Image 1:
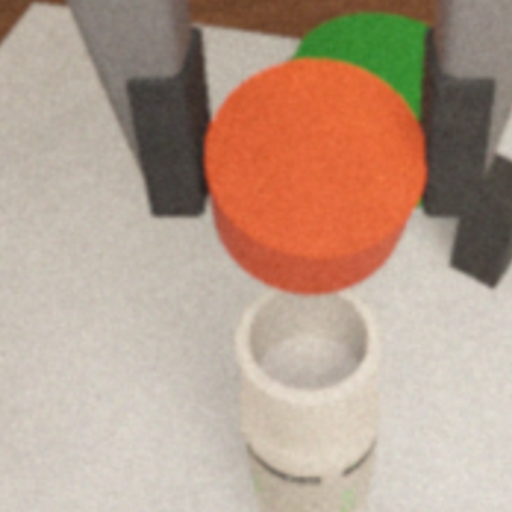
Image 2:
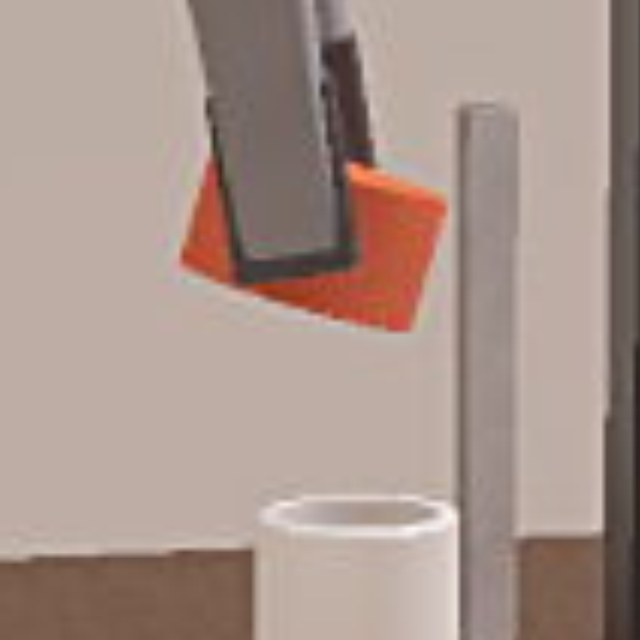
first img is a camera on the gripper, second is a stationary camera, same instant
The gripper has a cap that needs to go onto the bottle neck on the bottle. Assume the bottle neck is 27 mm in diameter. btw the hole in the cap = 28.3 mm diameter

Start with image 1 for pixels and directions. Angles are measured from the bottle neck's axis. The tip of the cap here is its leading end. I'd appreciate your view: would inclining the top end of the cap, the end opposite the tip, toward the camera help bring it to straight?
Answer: No

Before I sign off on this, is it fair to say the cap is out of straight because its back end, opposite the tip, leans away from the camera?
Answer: No

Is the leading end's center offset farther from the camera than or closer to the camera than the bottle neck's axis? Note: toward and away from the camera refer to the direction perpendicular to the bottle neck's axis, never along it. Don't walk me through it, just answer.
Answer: farther
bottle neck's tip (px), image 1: [308, 337]
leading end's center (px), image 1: [309, 202]
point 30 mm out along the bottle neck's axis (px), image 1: [307, 235]
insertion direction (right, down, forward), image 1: [-0.08, 0.68, 0.72]
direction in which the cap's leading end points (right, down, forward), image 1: [-0.16, 0.45, 0.88]
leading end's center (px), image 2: [295, 296]
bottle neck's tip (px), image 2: [358, 513]
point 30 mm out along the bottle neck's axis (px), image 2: [357, 284]
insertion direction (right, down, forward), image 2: [0.01, 0.95, 0.30]
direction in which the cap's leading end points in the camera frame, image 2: [-0.28, 0.93, 0.25]
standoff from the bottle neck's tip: 28.4 mm
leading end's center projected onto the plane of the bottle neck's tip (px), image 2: [296, 512]
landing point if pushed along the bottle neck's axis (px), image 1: [309, 300]
